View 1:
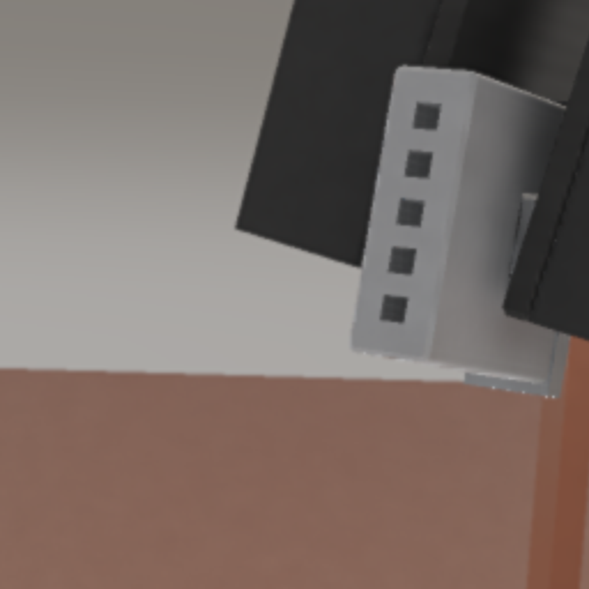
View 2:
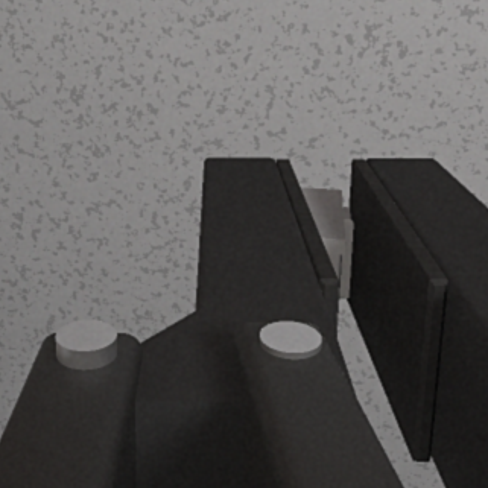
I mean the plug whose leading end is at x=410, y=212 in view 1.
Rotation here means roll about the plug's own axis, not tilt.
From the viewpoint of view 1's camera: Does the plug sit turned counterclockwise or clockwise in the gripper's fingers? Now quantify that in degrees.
counterclockwise, 9°
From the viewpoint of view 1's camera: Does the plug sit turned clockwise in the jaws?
no
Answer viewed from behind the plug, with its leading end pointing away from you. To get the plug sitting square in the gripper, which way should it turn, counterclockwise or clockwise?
counterclockwise
